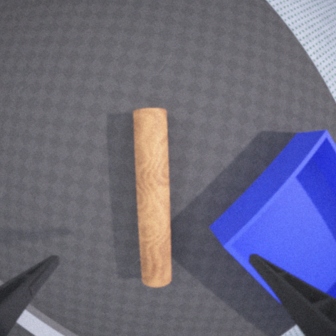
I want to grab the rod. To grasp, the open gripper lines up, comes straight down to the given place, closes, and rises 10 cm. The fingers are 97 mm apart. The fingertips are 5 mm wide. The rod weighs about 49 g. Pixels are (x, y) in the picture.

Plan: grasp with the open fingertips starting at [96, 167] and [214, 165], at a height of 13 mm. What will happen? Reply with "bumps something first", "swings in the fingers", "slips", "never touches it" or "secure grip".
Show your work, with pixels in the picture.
Way in: clear.
The fingers overlap it by 14 mm from their tips.
Width at the pads: 25 mm
Once gripped, the pads press on it head-on.
Weight: about 49 g
Center of mass: [153, 201], 29 mm horizontally from the middle of where it's gripped
The pads can hold that.
Answer: secure grip
